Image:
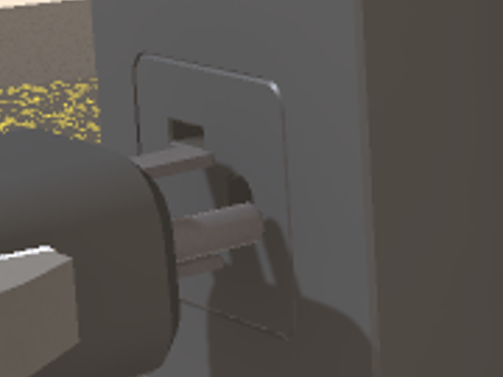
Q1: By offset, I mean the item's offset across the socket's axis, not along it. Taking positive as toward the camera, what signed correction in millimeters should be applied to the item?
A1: -5.5 mm
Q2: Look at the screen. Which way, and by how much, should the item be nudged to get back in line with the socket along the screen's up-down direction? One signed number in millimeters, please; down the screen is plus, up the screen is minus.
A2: -2.9 mm
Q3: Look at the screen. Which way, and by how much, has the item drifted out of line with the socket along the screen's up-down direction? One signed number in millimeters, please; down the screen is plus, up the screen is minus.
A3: +2.9 mm
